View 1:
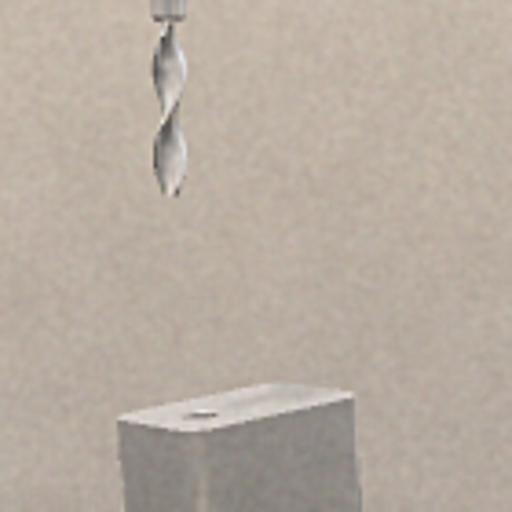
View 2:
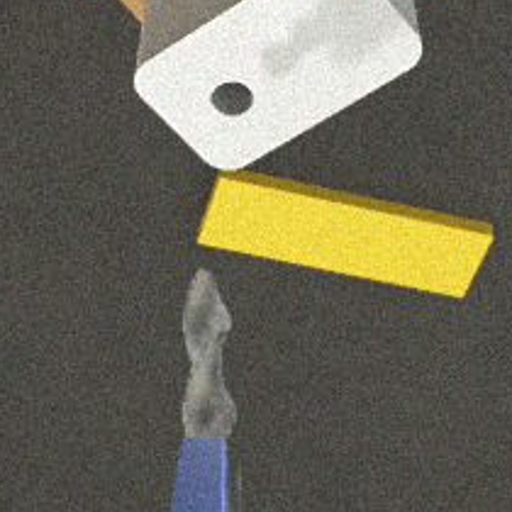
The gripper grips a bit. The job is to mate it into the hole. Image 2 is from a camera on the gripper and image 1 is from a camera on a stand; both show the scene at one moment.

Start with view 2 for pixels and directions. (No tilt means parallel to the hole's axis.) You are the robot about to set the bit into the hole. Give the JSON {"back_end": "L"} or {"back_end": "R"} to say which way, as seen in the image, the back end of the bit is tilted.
{"back_end": "R"}

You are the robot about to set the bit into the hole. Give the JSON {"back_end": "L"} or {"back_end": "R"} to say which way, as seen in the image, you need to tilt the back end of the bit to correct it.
{"back_end": "L"}

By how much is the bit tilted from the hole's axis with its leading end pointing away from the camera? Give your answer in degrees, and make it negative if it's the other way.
6
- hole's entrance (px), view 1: (199, 415)
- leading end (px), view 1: (170, 195)
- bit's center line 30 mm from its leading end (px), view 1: (168, 43)
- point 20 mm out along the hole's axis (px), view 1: (193, 316)
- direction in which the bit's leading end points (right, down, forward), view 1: [0.01, 1.00, 0.04]
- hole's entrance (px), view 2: (232, 99)
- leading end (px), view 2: (206, 287)
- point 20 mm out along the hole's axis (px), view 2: (229, 175)
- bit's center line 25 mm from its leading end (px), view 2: (210, 414)
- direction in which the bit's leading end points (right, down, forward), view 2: [-0.08, -0.44, 0.89]
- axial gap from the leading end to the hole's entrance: 44.6 mm
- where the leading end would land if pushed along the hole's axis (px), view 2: (216, 99)
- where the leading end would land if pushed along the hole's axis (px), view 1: (186, 416)

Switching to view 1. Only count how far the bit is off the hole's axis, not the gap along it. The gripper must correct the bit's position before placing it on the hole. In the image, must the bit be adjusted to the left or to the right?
To the right

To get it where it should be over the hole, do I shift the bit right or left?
right
